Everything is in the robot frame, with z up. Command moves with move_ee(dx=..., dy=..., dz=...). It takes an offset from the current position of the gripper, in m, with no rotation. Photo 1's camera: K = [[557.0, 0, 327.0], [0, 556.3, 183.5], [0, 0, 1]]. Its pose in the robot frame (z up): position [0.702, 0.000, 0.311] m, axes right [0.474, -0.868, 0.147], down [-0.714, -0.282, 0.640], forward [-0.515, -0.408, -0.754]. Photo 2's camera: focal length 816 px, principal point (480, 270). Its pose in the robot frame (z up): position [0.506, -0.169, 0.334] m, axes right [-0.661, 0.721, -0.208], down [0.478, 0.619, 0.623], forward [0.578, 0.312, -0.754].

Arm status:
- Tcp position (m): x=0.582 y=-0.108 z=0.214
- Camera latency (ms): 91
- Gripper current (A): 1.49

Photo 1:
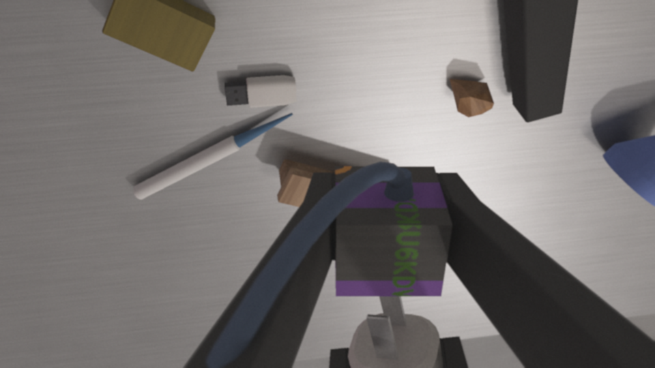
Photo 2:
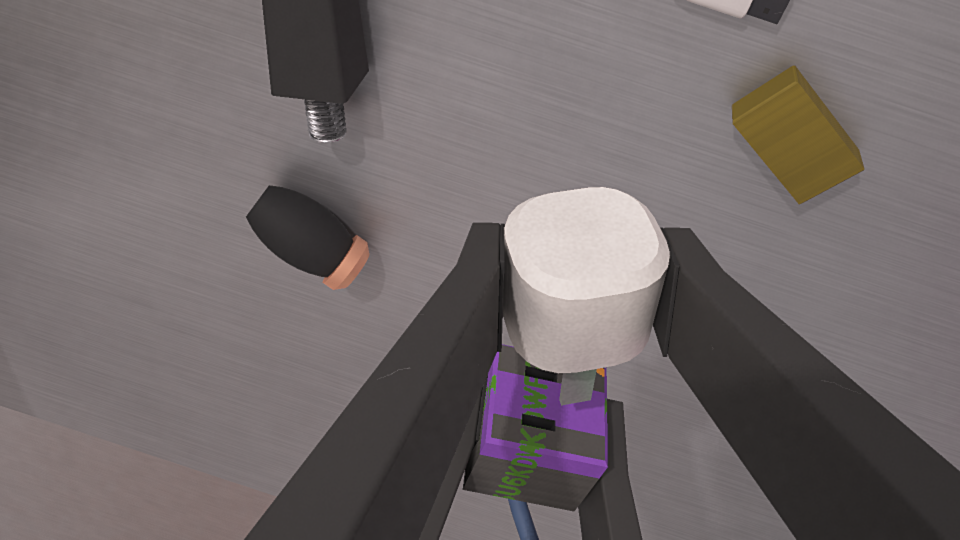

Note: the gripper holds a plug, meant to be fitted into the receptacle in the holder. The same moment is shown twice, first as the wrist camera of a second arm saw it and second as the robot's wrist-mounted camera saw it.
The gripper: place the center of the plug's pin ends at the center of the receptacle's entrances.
move_ee(dx=0.012, dy=0.003, dz=-0.002)
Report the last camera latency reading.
91 ms
